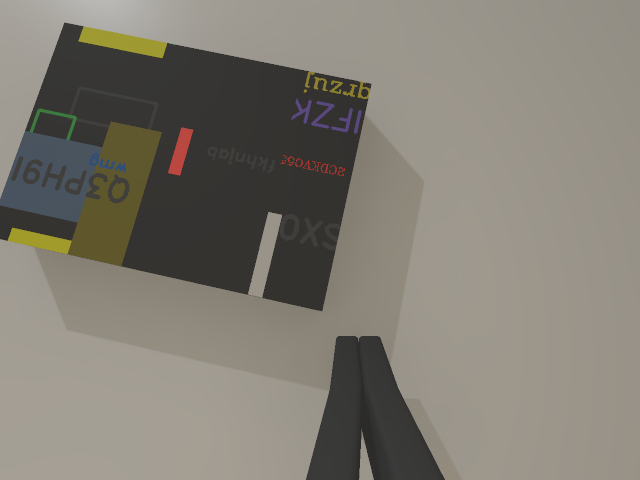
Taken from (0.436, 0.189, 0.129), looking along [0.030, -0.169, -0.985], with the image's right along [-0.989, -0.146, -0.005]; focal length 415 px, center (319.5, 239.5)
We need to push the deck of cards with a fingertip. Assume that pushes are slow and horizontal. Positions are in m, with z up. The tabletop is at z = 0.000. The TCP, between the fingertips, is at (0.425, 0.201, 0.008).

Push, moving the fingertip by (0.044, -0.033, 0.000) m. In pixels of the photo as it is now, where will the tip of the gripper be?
(227, 223)

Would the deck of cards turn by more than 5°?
No.
